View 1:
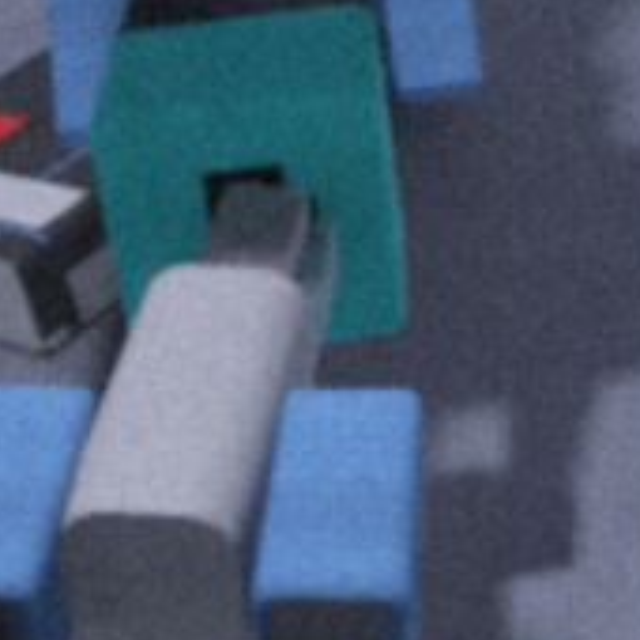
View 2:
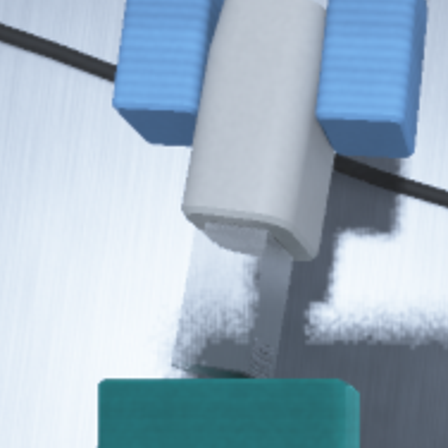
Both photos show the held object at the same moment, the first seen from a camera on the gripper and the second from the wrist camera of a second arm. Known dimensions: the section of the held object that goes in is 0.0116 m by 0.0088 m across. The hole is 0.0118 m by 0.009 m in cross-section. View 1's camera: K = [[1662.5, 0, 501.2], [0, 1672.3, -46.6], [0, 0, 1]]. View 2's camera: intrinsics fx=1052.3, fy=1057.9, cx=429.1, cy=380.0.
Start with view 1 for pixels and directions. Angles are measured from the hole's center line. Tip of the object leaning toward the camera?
Yes
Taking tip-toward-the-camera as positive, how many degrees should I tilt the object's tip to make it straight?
-5 degrees
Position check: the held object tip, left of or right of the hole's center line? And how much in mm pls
1.7 mm right
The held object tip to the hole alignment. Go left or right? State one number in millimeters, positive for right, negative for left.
-1.7
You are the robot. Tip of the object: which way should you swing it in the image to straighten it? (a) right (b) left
b
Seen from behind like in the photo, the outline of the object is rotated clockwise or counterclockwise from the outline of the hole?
clockwise
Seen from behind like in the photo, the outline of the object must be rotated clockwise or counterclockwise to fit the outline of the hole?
counterclockwise
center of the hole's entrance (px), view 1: (252, 230)
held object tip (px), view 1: (271, 242)
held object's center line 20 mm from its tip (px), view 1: (220, 407)
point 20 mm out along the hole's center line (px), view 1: (236, 377)
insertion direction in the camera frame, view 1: [-0.08, -0.37, 0.92]
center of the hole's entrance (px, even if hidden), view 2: (241, 384)
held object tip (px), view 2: (228, 376)
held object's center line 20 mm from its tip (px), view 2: (259, 194)
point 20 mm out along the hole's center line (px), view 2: (243, 196)
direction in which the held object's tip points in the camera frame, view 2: [-0.15, 0.98, -0.11]
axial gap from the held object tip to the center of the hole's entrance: 0.9 mm
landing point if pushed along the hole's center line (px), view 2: (228, 385)
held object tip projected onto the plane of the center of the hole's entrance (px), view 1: (272, 236)
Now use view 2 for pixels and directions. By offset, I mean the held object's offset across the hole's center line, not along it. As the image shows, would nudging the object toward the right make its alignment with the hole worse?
No
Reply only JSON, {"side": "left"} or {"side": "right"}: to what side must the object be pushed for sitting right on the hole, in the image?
{"side": "right"}
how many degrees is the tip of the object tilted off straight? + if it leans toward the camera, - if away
+2°
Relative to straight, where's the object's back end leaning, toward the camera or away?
It's leaning away from the camera.
